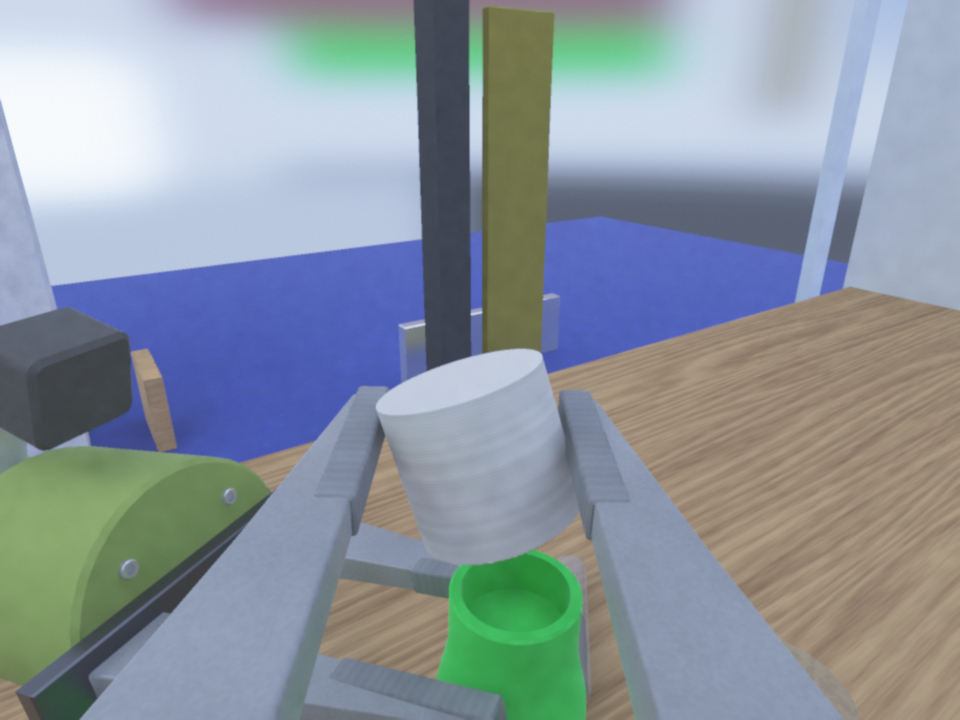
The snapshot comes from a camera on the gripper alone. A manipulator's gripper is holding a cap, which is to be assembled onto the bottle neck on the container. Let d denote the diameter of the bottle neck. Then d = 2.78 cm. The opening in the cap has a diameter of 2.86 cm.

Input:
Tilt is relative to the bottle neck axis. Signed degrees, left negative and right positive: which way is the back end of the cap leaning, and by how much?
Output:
-18°

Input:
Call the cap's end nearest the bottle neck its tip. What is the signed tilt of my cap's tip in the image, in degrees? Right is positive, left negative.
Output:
18°

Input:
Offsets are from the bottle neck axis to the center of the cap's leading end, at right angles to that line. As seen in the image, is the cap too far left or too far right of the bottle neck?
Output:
Too far left

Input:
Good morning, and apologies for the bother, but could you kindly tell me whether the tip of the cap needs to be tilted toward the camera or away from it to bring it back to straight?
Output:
Away

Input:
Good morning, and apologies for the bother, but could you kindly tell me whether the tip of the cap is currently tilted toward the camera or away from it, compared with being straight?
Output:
Toward
